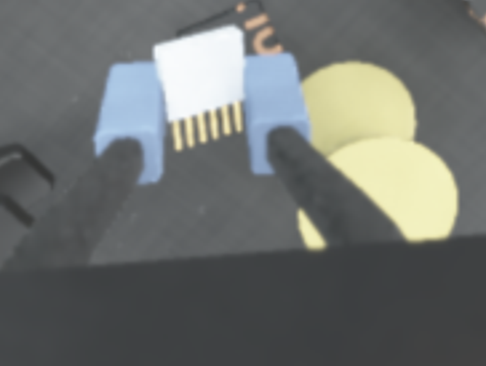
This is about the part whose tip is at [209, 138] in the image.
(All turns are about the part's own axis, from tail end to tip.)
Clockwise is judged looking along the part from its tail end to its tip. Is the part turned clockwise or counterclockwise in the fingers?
Counterclockwise
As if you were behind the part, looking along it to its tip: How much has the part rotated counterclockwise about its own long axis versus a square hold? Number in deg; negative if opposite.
+21.1
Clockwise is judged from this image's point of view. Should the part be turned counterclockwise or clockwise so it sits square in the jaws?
Clockwise
